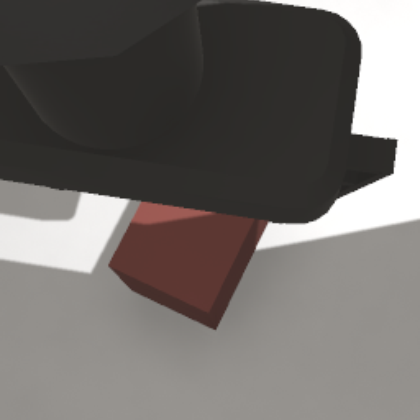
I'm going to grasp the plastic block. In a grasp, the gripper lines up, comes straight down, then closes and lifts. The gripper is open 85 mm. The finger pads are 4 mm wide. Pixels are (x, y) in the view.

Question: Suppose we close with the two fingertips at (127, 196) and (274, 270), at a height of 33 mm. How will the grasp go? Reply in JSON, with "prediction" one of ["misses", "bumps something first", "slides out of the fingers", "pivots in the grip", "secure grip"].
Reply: {"prediction": "secure grip"}
